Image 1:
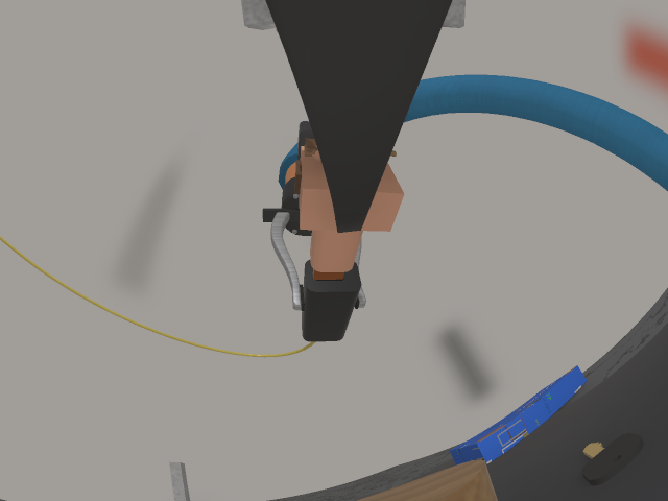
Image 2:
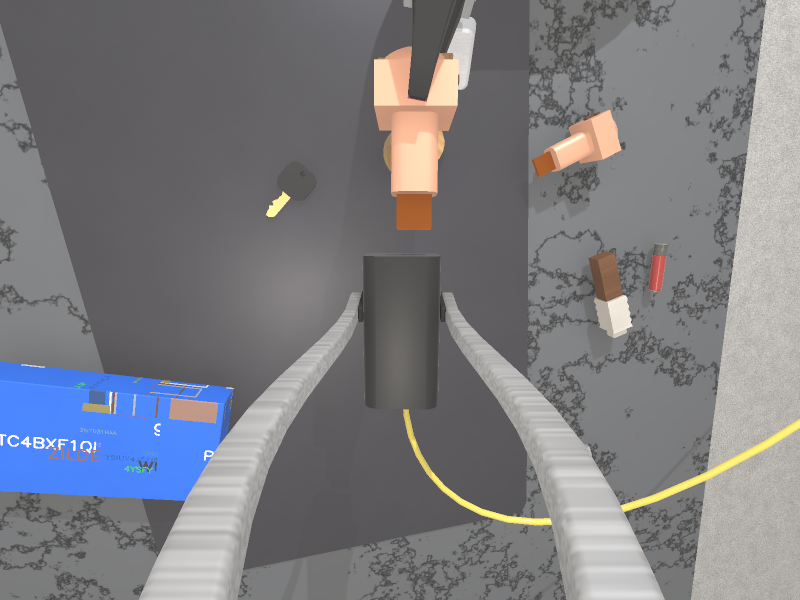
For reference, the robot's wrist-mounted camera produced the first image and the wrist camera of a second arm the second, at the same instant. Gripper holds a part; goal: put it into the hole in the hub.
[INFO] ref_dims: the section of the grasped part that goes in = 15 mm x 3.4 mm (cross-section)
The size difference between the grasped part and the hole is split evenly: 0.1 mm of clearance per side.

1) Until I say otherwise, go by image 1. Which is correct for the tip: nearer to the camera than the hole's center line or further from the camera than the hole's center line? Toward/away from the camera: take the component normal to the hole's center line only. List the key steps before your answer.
Image 1: tip at (327, 276), hole at (330, 277)
Image 2: tip at (413, 229), hole at (405, 254)
Let g be the gap along the axis, d the offset away from image 1's camera, and s the offset to the right in image 1
s ≈ -1.3 mm
In image 1 it looks -0.1 mm out along the axis: 0.64 g + 0.77 d + 0.01 s = -0.1
In image 2 it looks 10.7 mm out along the axis: 1.0 g - 0.05 d + 0.01 s = 10.7
Solving: g = 10.3 mm, d = -8.7 mm
Answer: nearer

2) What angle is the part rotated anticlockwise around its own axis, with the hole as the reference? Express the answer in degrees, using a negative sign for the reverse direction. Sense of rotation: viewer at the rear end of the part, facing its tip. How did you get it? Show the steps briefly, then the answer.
Across its tip, its midline runs from (313, 277) to (341, 276)
Matched to the hole, that would run from (313, 276) to (341, 276)
So it's rolled about 1° anticlockwise
Answer: 1

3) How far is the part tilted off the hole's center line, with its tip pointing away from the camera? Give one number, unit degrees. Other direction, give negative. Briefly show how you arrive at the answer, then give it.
If it were straight, the part would be seen about 40° from end-on
It's seen about 37° from end-on
Its rear end leans 40 - 37 = 3° nearer to the camera, so its tip points further from the camera
Answer: 3
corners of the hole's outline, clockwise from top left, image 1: (316, 274), (343, 274), (344, 279), (316, 279)
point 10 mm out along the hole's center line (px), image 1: (332, 265)
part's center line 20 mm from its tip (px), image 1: (332, 250)
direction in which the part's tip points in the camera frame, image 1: [-0.13, 0.67, 0.73]
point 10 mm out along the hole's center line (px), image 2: (406, 230)
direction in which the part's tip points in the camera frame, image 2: [-0.01, 0.99, 0.10]
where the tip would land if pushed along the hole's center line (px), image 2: (413, 253)
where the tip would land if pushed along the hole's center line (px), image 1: (325, 289)

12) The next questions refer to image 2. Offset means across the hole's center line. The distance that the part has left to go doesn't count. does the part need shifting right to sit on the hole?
no

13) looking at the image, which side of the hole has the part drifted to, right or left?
right
